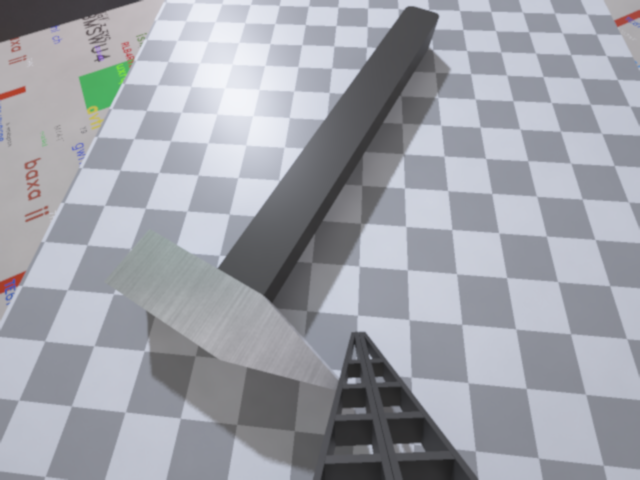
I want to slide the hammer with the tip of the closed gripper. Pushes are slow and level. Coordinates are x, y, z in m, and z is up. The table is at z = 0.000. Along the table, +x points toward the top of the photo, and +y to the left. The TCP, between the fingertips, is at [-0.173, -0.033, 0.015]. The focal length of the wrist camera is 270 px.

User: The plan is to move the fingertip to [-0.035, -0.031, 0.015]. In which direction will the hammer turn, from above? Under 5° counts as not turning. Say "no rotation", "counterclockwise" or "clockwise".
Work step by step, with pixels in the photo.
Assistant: The push goes from [358, 335] to [343, 101].
In the photo, it goes mostly up.
The center of mass is at [239, 280].
The push's line passes right of the center of mass.
Pushing up, right of the center of mass, turns it counterclockwise.
Answer: counterclockwise

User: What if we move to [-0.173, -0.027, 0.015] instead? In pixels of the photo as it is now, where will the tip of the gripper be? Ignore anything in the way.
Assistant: [345, 337]

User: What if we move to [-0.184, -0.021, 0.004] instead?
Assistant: [332, 363]

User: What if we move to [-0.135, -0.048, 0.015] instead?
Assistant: [386, 252]

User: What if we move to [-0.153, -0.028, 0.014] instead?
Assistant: [345, 289]

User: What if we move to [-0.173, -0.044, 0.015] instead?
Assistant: [384, 335]

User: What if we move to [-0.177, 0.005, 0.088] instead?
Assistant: [191, 343]
